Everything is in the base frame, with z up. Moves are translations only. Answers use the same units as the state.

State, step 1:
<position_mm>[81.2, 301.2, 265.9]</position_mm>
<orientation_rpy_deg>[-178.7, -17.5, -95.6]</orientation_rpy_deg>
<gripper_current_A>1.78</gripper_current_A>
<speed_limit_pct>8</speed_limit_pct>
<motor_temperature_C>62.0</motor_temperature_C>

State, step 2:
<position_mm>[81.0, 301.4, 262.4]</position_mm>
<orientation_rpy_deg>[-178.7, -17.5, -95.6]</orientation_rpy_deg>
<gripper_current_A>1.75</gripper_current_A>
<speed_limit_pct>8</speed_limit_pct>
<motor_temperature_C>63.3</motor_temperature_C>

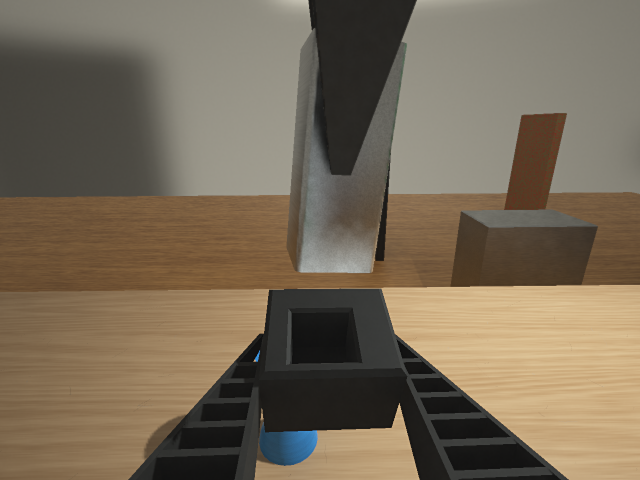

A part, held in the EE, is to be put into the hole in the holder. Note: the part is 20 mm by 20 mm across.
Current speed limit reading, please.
8%
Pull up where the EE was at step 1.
[81.2, 301.2, 265.9]
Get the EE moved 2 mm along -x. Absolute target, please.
[79.0, 301.4, 262.4]
